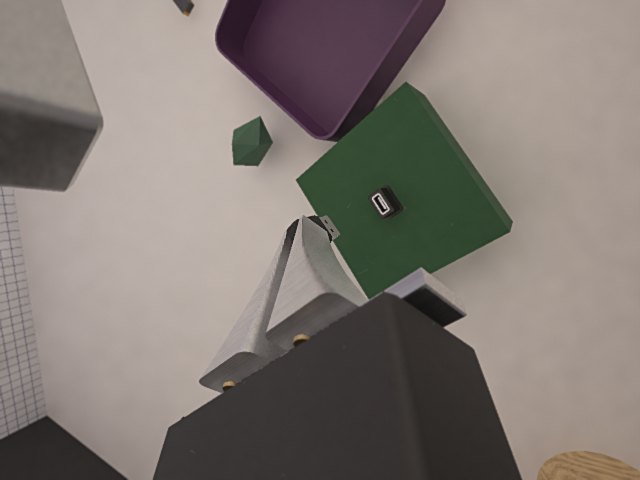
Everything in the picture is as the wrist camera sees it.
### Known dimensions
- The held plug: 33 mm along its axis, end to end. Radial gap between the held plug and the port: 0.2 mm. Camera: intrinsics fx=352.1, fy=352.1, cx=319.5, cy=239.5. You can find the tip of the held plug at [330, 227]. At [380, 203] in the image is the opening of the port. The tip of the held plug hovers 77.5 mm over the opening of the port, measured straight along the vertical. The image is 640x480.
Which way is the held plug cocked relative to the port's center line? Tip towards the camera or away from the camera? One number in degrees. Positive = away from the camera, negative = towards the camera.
2
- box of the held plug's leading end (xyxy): [321, 215, 340, 239]
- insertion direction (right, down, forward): [0.50, -0.17, 0.85]
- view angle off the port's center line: 21°
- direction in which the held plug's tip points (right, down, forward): [0.47, -0.18, 0.86]
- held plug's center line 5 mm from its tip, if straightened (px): [326, 228]
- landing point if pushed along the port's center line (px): [383, 211]
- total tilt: 2°
